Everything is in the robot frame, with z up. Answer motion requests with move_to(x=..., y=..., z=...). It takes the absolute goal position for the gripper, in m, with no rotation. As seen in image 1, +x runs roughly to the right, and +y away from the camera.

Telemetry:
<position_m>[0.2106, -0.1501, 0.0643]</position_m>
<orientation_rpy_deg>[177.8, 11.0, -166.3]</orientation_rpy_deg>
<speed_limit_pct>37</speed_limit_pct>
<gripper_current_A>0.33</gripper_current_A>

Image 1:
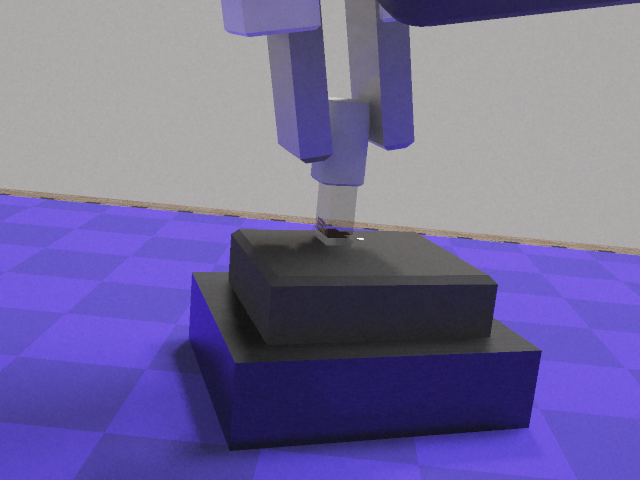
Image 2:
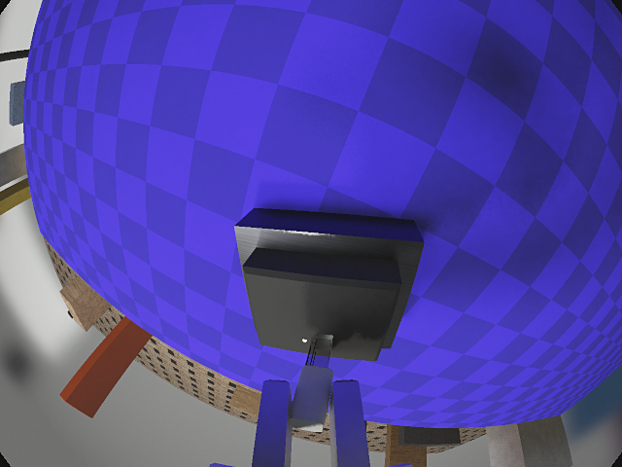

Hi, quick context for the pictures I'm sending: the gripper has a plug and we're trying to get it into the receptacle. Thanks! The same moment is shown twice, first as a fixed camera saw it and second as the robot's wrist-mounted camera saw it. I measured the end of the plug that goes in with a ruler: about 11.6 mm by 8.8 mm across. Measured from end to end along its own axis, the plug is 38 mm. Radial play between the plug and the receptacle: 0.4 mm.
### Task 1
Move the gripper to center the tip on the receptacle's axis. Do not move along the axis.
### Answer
move_to(x=0.2108, y=-0.1501, z=0.0643)
